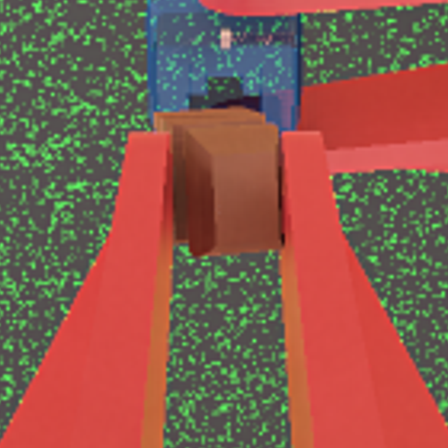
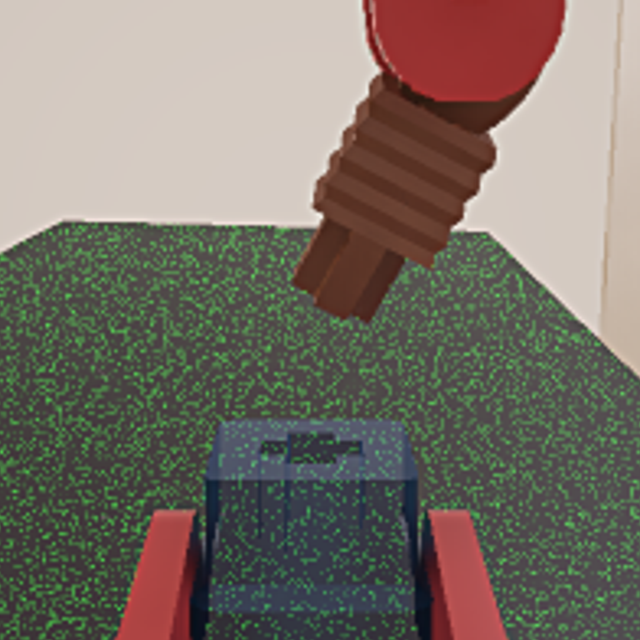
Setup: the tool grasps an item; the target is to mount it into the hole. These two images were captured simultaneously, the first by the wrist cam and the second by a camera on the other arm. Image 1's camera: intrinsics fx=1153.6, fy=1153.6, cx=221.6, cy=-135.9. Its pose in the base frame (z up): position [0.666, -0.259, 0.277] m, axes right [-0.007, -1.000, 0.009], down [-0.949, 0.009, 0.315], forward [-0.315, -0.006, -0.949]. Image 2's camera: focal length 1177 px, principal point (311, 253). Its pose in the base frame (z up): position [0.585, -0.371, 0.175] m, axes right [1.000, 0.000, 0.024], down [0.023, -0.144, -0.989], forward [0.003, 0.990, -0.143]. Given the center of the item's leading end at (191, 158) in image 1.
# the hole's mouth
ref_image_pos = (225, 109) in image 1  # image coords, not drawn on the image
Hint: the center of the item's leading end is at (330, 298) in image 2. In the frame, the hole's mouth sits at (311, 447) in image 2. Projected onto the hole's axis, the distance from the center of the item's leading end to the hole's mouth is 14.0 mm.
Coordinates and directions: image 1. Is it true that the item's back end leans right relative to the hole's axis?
yes

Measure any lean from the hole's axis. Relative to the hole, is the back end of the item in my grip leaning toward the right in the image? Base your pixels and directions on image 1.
Yes

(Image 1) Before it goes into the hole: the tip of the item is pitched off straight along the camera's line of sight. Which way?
Away from the lens

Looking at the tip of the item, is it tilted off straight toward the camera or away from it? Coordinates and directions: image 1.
Away

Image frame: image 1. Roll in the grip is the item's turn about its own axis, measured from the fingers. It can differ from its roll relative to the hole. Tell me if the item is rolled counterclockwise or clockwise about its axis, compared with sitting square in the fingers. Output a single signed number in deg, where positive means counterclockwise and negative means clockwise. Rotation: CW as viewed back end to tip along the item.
2

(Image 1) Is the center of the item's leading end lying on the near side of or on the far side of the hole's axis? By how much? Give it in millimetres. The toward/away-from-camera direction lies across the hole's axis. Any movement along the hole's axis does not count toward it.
1.7 mm to the near side

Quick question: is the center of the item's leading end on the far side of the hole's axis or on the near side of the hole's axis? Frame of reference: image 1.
near side
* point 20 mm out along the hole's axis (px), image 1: (225, 200)
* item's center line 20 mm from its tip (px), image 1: (218, 177)
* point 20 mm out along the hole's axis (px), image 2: (311, 243)
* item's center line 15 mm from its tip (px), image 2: (403, 168)
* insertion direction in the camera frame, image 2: [0.00, 0.99, 0.14]
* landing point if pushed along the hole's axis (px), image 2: (329, 435)
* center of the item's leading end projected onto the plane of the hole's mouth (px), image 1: (193, 98)

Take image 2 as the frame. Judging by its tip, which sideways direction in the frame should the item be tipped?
Right

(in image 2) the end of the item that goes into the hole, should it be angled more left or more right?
right

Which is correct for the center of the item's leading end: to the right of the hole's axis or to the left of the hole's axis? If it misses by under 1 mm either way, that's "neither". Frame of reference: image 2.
right

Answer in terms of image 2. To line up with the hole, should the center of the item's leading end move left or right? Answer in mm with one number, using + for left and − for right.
1.8
